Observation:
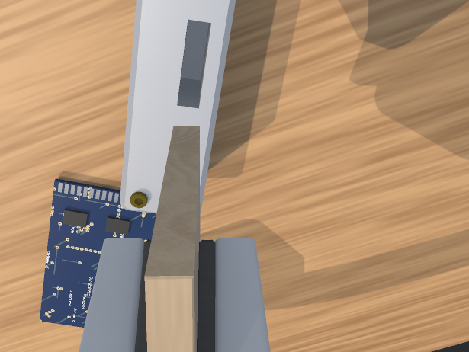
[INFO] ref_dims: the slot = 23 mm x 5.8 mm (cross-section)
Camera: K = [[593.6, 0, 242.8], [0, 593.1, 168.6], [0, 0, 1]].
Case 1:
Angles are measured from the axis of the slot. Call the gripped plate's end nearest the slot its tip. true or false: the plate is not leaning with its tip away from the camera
false
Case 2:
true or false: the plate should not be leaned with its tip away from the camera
true
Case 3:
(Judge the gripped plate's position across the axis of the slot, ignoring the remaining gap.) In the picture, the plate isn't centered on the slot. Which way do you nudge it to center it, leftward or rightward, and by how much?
Leftward, 1.0 mm
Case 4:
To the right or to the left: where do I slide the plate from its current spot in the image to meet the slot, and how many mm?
To the left, 1.0 mm
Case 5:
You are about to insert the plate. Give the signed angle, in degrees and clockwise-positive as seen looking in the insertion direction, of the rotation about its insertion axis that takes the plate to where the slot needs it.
+8°
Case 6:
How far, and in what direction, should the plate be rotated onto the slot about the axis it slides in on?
8 degrees clockwise
